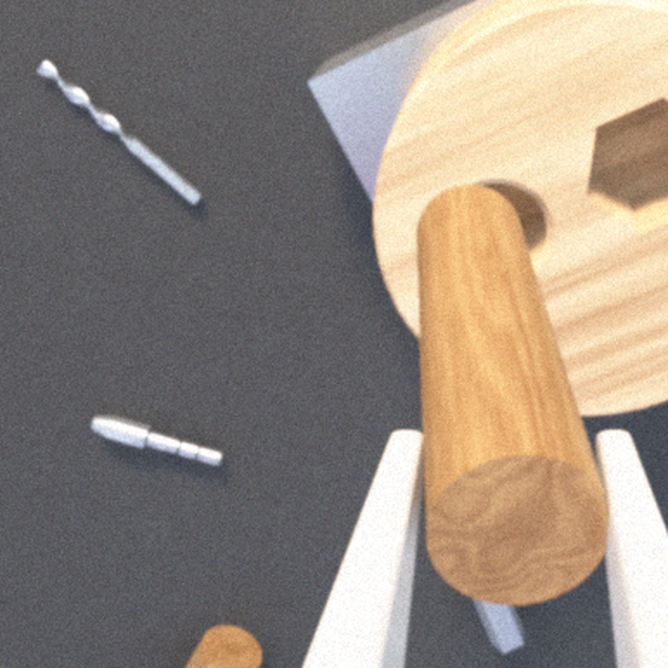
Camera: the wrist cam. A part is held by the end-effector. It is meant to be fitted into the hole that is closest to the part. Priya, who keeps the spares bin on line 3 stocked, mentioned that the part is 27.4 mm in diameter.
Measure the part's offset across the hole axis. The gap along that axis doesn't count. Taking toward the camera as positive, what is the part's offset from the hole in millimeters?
5 mm

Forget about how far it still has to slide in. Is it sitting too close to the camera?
Yes

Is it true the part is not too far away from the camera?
Yes

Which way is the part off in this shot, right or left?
It's off to the left.

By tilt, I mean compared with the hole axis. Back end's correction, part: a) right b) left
b

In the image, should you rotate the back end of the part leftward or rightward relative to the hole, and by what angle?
Leftward, 5°

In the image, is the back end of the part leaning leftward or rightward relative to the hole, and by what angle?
Rightward, 5°
